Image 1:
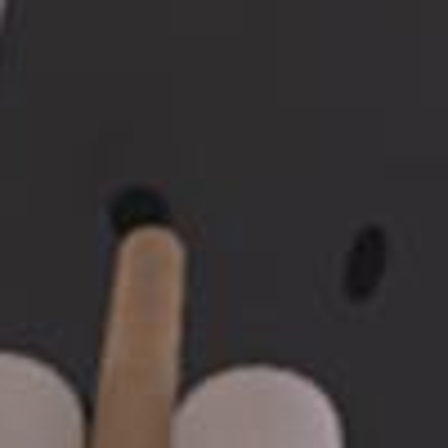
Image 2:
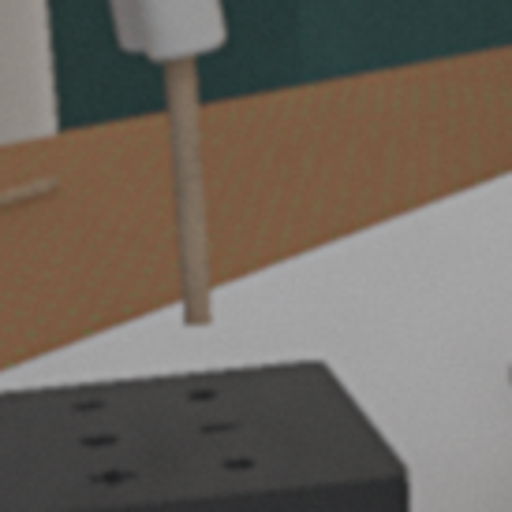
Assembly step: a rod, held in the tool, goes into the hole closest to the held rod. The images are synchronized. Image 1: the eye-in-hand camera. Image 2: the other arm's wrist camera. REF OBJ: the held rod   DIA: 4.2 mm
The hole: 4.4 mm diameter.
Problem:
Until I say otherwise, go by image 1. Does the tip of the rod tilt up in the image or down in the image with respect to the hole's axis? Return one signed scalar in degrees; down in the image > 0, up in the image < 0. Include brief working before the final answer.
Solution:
Tip at (151, 256)
30 mm back along its center line: (138, 380)
If it were straight, that would be at (157, 382)
The difference has a component of 2.2 px up in the image
At about 16.32 px/mm, that's 2.2 / 16.32 = 0.1 mm
Its back end leans asin(0.1 / 30) = 0° that way
Final answer: 0

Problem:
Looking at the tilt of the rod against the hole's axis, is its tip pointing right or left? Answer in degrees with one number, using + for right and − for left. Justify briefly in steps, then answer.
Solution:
Tip at (151, 256)
30 mm back along its center line: (138, 380)
If it were straight, that would be at (157, 382)
The difference has a component of 18.7 px left
At about 17.73 px/mm, that's 18.7 / 17.73 = 1.1 mm
Its back end leans asin(1.1 / 30) = 2° that way, so its tip points right
Final answer: +2

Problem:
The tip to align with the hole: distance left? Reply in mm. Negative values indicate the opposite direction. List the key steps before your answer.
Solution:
Tip at (151, 256), hole at (137, 218)
Gap along the axis ≈ 11.4 mm
Pushed straight in, it lands at (150, 219)
Its miss has a component of 12.3 px right
Scale that way ≈ 13.66 px/mm
Offset = 12.3 / 13.66 = 0.9 mm
Final answer: +0.9
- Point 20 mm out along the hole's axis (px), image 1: (139, 287)
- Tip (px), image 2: (198, 323)
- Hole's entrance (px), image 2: (201, 394)
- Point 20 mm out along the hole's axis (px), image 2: (193, 266)
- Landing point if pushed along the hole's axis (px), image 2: (202, 396)
